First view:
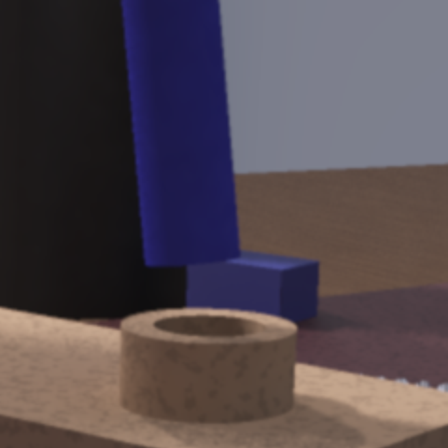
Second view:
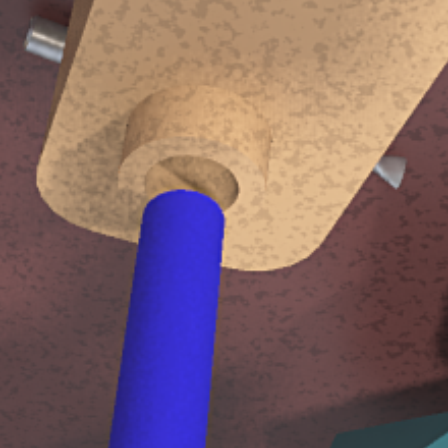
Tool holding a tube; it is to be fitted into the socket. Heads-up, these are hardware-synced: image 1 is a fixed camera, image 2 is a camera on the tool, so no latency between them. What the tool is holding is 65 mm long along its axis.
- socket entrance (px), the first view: (209, 325)
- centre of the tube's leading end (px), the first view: (193, 260)
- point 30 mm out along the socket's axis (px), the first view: (219, 39)
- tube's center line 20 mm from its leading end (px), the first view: (177, 68)
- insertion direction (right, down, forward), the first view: [-0.07, 0.98, 0.16]
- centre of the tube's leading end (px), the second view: (183, 220)
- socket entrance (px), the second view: (191, 187)
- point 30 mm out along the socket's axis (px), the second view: (162, 395)
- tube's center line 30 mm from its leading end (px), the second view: (160, 419)
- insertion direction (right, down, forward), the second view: [0.16, -0.84, 0.52]
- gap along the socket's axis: 6.8 mm
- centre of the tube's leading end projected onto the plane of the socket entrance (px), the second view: (189, 176)
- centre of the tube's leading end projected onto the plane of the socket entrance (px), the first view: (191, 324)
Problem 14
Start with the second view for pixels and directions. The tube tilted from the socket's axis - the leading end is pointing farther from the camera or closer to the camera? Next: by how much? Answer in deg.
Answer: farther, 8°
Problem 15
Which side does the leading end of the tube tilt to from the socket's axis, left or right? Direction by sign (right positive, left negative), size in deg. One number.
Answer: -1
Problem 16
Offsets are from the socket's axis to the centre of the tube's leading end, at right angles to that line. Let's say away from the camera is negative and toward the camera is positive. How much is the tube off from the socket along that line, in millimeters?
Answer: +1.9 mm
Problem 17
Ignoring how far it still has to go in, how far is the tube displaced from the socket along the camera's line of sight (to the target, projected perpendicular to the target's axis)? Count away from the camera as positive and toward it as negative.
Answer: -1.9 mm
